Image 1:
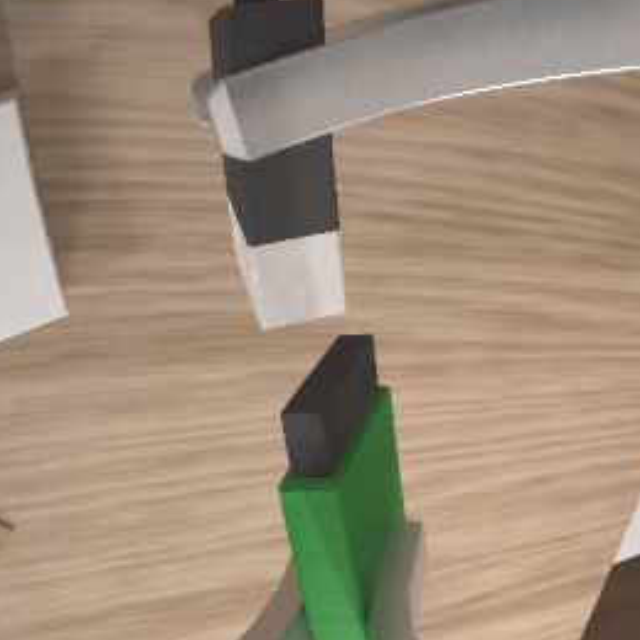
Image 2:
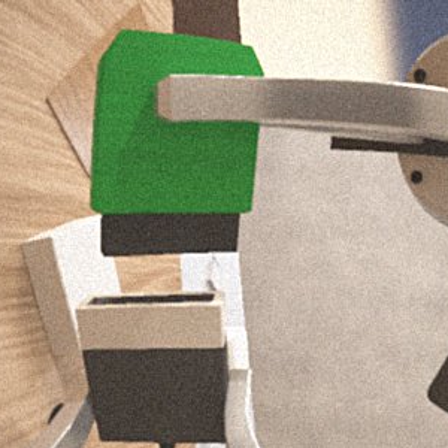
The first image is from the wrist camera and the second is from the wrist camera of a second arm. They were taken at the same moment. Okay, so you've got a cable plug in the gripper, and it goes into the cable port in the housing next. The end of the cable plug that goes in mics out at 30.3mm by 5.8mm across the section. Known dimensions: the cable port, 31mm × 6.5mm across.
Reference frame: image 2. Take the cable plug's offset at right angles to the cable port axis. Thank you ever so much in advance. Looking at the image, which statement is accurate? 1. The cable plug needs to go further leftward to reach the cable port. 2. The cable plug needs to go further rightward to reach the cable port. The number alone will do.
1
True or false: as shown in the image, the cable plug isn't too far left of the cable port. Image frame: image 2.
True
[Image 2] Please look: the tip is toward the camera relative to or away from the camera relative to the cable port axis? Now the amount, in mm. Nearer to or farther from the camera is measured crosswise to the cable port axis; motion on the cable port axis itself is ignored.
5 mm toward
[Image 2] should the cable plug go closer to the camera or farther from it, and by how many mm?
farther from the camera, 5 mm
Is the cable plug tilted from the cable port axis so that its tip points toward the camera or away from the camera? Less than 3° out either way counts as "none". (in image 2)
none
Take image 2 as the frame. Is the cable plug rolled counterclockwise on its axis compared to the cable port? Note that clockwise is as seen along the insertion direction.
Yes
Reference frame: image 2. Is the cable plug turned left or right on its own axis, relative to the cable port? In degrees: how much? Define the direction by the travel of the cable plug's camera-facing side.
26° right
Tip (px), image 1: (331, 367)
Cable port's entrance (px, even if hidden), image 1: (284, 279)
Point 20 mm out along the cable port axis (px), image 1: (304, 403)
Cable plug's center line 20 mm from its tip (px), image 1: (349, 492)
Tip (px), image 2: (169, 252)
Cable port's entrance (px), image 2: (149, 299)
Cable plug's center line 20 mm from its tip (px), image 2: (174, 161)
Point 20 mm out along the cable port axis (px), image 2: (143, 215)
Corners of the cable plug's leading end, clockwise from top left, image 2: (99, 252), (228, 248), (238, 253), (103, 258)
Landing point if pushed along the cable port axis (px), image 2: (173, 303)
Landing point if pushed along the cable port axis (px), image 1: (320, 287)
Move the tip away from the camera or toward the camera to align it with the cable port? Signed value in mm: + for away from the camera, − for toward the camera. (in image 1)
6
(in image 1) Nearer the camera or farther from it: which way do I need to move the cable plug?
Farther from it.
